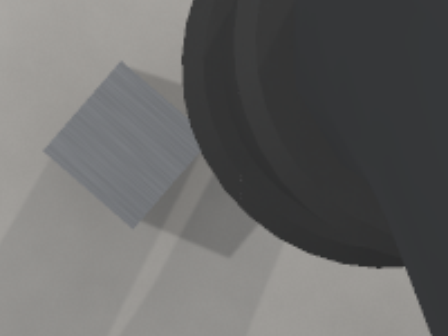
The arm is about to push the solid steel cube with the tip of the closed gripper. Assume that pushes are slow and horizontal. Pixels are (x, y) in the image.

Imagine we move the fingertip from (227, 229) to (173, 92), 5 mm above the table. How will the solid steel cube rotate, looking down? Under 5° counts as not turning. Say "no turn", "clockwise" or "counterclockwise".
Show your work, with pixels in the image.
In the image, it goes mostly up.
The center of mass is at (129, 143).
The push's line passes right of the center of mass.
Pushing up, right of the center of mass, turns it counterclockwise.
Answer: counterclockwise
